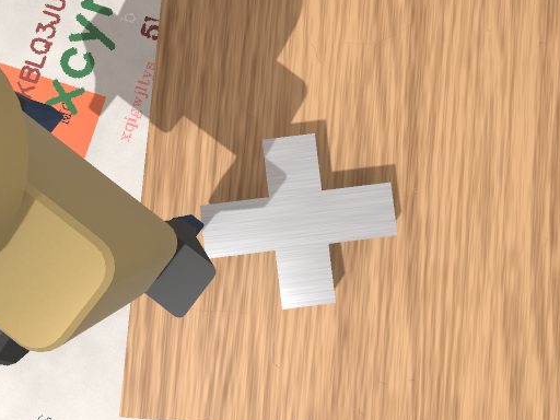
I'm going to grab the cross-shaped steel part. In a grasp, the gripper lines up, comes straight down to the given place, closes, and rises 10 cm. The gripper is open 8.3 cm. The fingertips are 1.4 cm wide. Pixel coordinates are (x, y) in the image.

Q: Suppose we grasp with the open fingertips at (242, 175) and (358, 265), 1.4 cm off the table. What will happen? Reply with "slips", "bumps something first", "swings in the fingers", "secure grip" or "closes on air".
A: secure grip
